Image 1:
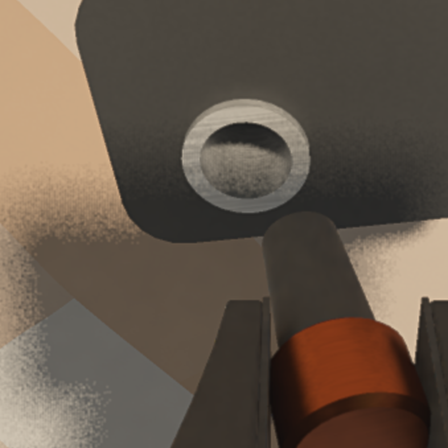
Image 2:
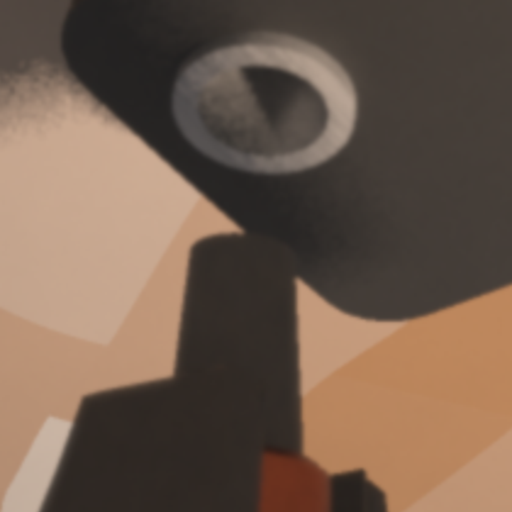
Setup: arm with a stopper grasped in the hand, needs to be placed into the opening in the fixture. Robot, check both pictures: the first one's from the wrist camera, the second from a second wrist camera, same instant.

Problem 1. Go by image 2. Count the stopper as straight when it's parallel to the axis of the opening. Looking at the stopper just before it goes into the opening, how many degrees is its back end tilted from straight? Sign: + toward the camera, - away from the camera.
-11°
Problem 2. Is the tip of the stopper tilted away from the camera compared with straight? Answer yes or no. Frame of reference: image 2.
no
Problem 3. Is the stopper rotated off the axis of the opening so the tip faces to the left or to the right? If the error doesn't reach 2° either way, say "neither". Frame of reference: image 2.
Left
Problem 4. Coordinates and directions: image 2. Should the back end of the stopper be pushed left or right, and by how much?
Left, 3°
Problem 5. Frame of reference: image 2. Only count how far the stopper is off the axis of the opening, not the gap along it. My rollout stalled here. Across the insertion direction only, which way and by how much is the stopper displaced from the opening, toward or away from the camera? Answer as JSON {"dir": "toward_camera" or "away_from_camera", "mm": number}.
{"dir": "away_from_camera", "mm": 8.8}
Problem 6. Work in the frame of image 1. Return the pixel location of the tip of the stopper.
(299, 241)
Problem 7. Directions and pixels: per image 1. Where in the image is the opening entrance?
(245, 161)
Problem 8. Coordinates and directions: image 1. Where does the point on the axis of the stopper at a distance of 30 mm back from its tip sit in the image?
(357, 440)
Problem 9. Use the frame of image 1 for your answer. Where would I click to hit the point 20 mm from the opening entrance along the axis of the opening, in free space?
(238, 259)
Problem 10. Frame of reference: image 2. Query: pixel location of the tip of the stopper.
(242, 256)
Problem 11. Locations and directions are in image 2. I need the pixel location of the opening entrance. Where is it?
(263, 112)
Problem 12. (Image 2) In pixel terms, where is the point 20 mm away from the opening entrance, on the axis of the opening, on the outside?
(243, 290)
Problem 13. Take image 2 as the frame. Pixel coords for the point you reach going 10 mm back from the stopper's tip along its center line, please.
(237, 357)
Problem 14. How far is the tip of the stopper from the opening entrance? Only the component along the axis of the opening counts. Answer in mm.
10.0 mm
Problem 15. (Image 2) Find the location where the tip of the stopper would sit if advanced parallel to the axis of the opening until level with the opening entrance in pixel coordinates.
(251, 174)
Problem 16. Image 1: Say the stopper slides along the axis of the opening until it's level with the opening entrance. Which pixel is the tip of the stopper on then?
(299, 194)
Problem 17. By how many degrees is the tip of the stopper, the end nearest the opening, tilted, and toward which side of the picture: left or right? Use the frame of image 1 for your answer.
11° to the left
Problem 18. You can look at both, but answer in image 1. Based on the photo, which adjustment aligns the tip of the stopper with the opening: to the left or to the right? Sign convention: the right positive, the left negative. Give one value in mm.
-7.2
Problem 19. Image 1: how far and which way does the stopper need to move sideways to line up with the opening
7.2 mm left
